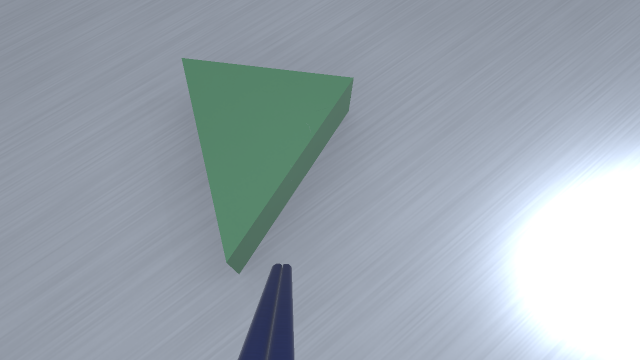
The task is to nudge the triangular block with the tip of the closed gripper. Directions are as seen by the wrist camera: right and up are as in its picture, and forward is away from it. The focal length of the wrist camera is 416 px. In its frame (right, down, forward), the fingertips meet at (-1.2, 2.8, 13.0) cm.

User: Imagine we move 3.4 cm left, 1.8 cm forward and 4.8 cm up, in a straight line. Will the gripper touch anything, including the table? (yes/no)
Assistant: yes
